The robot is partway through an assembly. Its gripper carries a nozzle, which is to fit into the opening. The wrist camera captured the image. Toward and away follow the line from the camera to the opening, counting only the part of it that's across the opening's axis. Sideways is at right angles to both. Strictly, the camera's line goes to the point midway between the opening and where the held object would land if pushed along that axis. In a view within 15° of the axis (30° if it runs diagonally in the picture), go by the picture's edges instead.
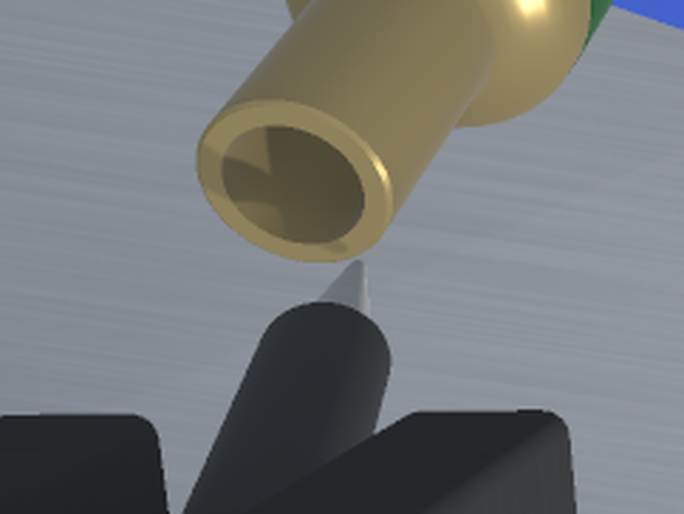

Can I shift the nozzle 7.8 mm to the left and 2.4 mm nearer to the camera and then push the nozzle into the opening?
No. Tilt the nozzle's rear end 3° to the left and 25° further from the camera, pivoting on its tip. Then make that move, and guide it straight in.
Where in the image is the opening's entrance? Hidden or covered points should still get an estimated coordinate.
x=293, y=185
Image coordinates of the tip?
x=357, y=267
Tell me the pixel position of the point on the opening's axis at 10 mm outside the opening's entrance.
x=246, y=249
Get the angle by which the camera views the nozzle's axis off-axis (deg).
15°
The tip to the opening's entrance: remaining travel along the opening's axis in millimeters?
1.9 mm
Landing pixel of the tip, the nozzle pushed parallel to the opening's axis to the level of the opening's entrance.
x=365, y=255
